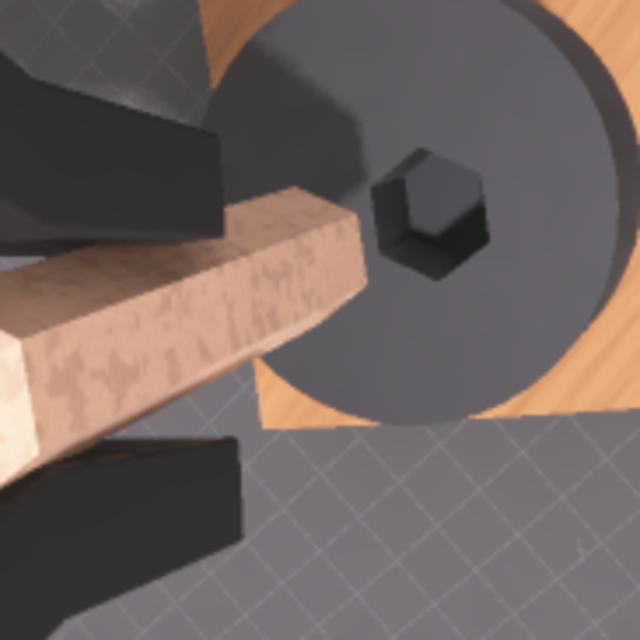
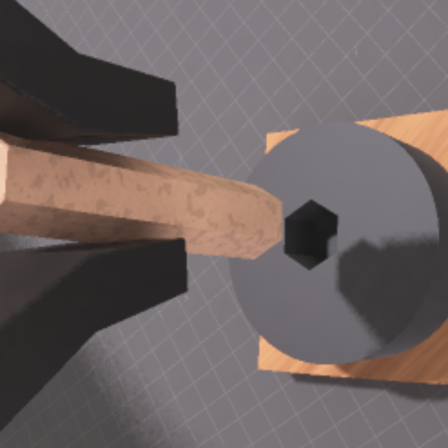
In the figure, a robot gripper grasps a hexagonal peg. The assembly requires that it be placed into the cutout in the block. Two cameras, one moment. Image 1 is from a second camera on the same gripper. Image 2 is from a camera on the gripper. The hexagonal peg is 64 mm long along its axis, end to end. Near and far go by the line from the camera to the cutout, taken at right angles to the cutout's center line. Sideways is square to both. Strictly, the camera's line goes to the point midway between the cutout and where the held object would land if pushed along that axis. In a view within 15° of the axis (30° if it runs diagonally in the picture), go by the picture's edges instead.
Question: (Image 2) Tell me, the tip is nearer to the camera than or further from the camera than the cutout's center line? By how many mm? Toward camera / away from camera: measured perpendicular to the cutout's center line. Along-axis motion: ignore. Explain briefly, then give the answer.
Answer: Image 2: tip at (257, 222), cutout at (310, 234)
Image 1: tip at (309, 255), cutout at (429, 214)
Let g be the gap along the axis, d the offset away from image 2's camera, and s the offset downward in image 2
s ≈ -0.9 mm
In image 2 it looks 10.1 mm out along the axis: 0.5 g + 0.86 d = 10.1
In image 1 it looks 12.5 mm out along the axis: 0.3 g - 0.86 d - 0.41 s = 12.5
Solving: g = 27.8 mm, d = -4.4 mm
Answer: 4.4 mm nearer
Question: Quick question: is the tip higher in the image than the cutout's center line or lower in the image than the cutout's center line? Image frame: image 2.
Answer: Higher
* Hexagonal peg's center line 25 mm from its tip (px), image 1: (204, 298)
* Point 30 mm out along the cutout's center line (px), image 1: (345, 252)
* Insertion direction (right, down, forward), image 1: [0.56, -0.15, 0.82]
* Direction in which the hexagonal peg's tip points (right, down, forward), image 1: [0.56, -0.15, 0.82]
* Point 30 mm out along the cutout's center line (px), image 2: (231, 223)
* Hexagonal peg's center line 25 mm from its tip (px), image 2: (171, 208)
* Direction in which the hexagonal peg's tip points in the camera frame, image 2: [0.76, 0.16, 0.62]
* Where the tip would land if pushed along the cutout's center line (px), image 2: (328, 233)
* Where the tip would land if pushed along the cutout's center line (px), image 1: (391, 220)
